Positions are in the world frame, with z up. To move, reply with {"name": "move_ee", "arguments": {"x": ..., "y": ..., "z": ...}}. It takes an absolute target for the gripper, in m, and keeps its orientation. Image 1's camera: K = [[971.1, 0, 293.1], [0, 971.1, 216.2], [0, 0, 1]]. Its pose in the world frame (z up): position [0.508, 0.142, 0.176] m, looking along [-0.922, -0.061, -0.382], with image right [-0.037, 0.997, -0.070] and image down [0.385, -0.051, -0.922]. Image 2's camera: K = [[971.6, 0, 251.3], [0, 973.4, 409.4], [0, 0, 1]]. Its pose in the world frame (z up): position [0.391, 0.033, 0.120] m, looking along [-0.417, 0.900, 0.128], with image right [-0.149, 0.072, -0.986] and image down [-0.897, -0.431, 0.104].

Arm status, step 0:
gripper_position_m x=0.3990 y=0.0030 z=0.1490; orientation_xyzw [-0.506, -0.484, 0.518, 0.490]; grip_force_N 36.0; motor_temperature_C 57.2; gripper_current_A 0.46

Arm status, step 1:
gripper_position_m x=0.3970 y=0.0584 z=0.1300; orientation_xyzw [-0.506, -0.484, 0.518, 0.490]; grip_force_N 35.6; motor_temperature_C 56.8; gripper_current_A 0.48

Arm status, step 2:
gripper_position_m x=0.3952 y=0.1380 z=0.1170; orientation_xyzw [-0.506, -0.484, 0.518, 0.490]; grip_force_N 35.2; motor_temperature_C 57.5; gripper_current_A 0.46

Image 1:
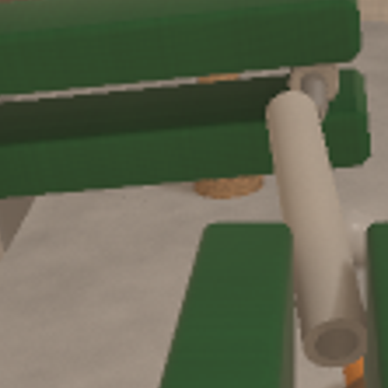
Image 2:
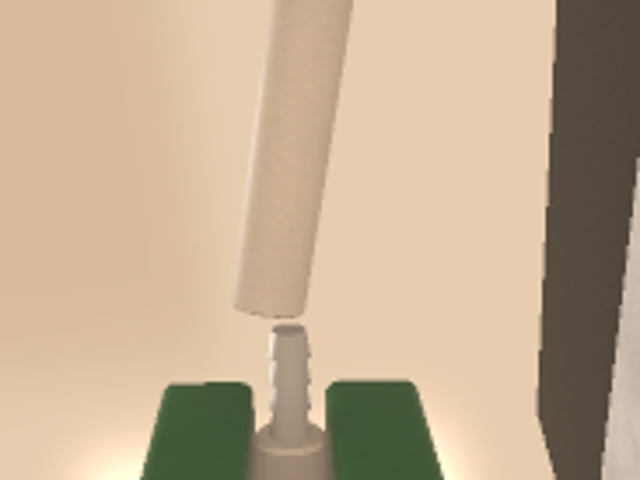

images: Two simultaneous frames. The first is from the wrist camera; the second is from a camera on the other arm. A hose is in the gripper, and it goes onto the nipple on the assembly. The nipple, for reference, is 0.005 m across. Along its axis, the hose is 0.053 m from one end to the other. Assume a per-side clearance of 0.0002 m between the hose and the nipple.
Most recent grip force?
35.2 N
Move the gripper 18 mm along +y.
{"name": "move_ee", "arguments": {"x": 0.3952, "y": 0.1560, "z": 0.1170}}
